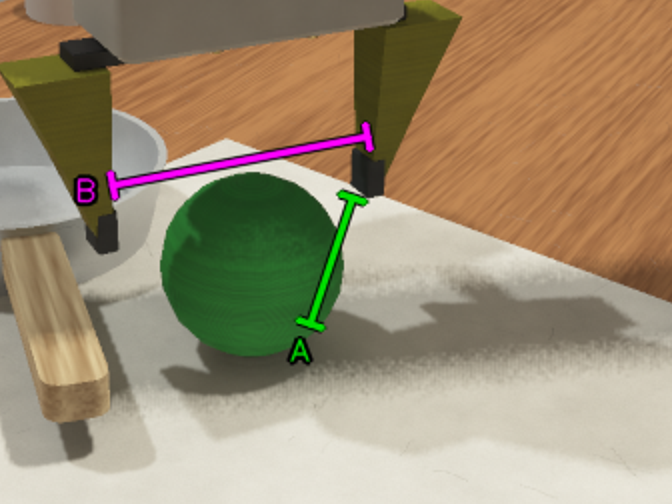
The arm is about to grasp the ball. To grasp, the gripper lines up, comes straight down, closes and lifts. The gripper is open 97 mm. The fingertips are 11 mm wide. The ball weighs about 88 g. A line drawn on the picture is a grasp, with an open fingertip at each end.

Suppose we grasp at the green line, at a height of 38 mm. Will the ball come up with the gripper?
No.
